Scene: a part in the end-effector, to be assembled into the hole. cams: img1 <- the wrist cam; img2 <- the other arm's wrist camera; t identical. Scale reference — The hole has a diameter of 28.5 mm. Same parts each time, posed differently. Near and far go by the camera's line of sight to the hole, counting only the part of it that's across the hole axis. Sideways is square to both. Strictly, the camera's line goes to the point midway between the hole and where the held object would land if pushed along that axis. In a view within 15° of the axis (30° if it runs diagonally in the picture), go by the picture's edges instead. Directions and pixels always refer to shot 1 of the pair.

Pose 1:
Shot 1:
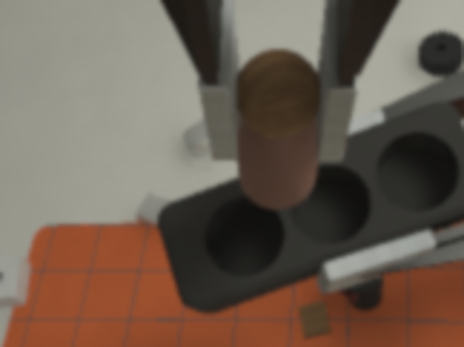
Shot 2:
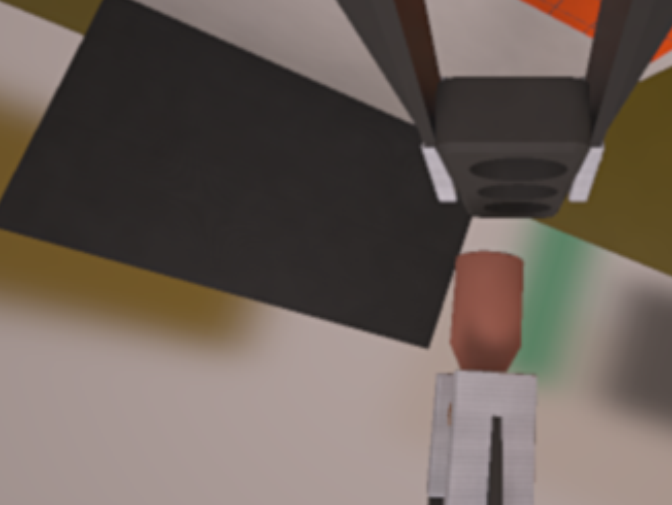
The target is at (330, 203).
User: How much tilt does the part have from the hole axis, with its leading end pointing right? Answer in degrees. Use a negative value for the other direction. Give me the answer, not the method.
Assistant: -11

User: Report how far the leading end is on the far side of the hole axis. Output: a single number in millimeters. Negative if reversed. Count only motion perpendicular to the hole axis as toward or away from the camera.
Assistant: +11.1

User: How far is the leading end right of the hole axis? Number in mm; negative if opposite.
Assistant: -11.5

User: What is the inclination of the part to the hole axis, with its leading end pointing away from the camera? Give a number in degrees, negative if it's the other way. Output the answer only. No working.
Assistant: -1
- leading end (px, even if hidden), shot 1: (277, 173)

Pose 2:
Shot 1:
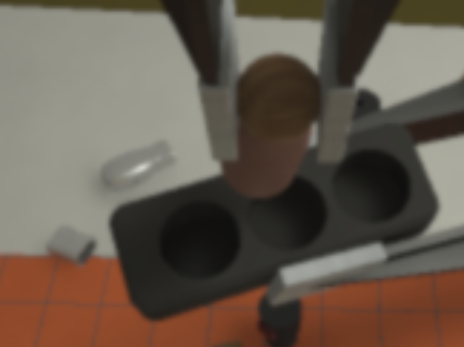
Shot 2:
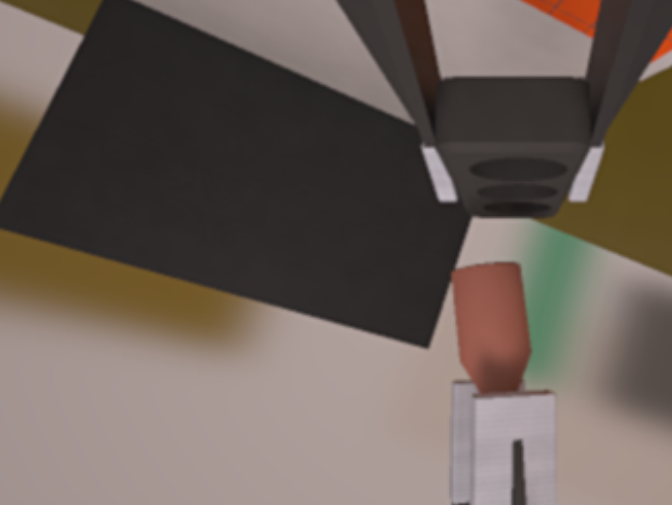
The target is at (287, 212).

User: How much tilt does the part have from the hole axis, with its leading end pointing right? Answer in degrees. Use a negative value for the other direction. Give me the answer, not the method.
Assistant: -7

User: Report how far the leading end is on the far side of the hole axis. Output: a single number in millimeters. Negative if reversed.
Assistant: +8.6

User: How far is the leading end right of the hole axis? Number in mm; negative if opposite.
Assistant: -9.9

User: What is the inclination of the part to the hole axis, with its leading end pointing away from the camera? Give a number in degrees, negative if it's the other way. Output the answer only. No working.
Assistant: +5
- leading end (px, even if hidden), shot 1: (258, 161)

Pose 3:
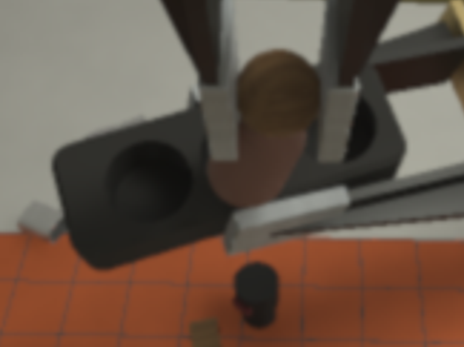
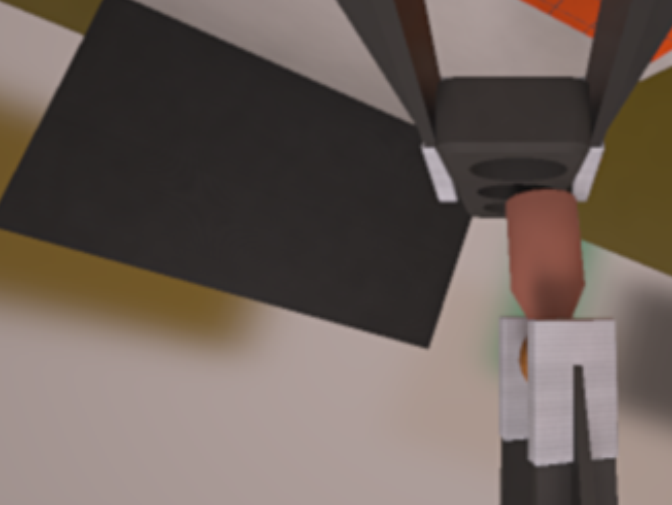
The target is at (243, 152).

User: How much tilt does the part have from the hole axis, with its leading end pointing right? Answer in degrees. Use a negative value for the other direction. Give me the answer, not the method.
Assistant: -11

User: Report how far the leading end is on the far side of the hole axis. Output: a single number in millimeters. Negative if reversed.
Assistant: -8.3

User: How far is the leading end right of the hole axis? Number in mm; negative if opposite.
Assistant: +0.5

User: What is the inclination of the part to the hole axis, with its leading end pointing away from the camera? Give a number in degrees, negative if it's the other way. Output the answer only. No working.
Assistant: +1
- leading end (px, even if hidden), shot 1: (246, 172)
